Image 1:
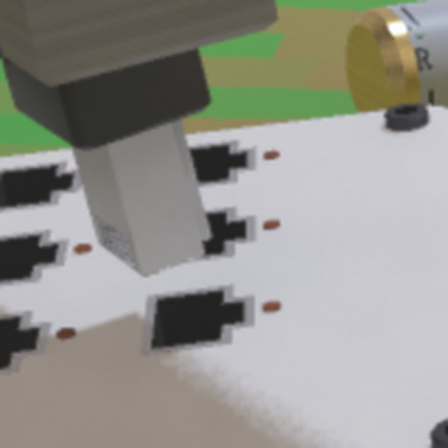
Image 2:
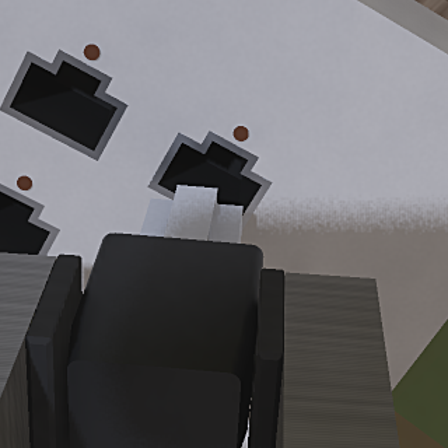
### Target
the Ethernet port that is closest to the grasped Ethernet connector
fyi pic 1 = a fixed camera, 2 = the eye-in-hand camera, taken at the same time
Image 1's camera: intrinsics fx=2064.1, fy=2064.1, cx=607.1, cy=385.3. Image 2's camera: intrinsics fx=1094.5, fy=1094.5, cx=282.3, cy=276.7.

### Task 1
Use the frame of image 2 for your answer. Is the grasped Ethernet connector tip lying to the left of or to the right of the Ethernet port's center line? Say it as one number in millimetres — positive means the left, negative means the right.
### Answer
0.9

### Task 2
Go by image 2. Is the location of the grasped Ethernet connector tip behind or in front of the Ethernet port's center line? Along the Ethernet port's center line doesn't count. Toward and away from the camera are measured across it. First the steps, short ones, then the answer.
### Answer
Image 2: tip at (196, 224), Ethernet port at (209, 184)
Image 1: tip at (151, 250), Ethernet port at (188, 319)
Let g be the gap along the axis, d the offset away from image 2's camera, and s the offset to the right in image 2
s ≈ -0.9 mm
In image 2 it looks 5.2 mm out along the axis: 0.42 g + 0.91 d + 0.01 s = 5.2
In image 1 it looks 7.3 mm out along the axis: 0.91 g - 0.1 d - 0.41 s = 7.3
Solving: g = 7.8 mm, d = 2.1 mm
So: behind

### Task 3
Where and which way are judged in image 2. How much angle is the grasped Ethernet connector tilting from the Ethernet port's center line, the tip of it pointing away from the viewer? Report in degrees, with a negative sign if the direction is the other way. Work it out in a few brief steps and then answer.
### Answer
If it were straight, the grasped Ethernet connector would be seen about 27° from end-on
It's seen about 30° from end-on
Its back end leans 30 - 27 = 3° away from the viewer, so its tip points toward the viewer
So: -3

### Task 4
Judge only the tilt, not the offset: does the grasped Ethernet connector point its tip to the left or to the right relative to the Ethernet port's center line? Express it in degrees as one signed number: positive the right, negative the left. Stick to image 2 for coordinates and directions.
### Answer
1

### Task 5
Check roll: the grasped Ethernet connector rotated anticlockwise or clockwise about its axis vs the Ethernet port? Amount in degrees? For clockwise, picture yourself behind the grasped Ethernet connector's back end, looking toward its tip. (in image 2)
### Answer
anticlockwise, 26 degrees
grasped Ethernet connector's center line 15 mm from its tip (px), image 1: (113, 110)
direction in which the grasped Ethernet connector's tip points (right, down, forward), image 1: [0.14, 0.87, 0.47]
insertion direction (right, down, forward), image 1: [0.08, 0.88, 0.47]
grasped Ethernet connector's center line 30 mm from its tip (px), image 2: (164, 366)
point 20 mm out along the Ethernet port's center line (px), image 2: (198, 255)
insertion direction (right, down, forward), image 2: [0.01, -0.49, 0.87]
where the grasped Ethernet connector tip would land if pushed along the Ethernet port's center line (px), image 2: (200, 197)
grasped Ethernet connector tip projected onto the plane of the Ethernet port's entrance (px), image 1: (165, 321)
